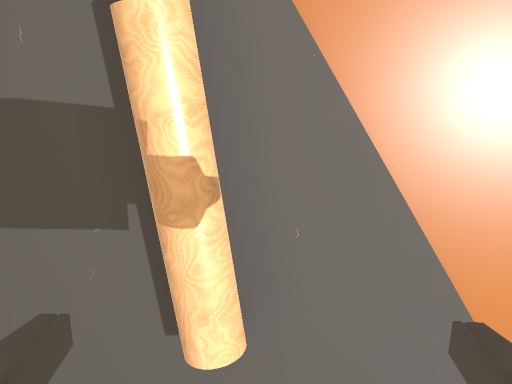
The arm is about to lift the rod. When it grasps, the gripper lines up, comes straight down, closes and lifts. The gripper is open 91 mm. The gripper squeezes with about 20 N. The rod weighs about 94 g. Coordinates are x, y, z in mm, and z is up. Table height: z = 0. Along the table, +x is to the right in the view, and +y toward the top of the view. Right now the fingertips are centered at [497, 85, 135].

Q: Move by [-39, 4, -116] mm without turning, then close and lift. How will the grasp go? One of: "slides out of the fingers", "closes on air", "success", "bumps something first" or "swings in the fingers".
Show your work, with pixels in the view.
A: Open fingertips: [85, 182] and [274, 186]
Their height above the table: 19 mm
Way in: clear.
The fingers overlap it by 15 mm from their tips.
Width at the pads: 34 mm
Once gripped, the pads press on it about 10° from head-on.
Weight: about 94 g
Center of mass: [186, 194], 6 mm horizontally from the middle of where it's gripped
The pads can hold that.
Answer: success

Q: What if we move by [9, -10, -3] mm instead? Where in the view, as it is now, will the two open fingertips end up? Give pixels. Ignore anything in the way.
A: [116, 357] and [475, 365]

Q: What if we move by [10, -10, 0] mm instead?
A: [116, 364] and [484, 372]
